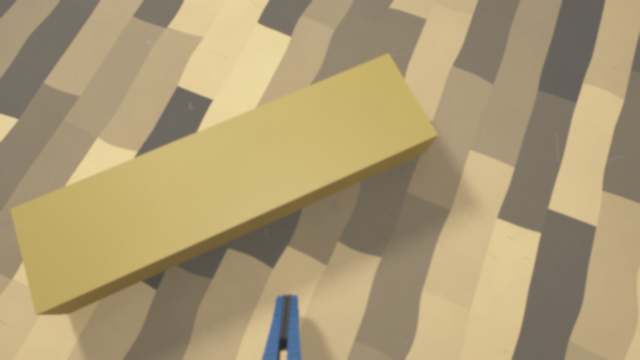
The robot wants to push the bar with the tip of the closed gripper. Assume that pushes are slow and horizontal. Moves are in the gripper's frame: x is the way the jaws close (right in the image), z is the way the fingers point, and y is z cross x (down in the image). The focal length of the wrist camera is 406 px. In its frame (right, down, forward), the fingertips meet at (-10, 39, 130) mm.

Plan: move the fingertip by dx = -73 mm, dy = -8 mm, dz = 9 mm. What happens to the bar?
It slides, and turns clockwise by about 10° (seen from above).
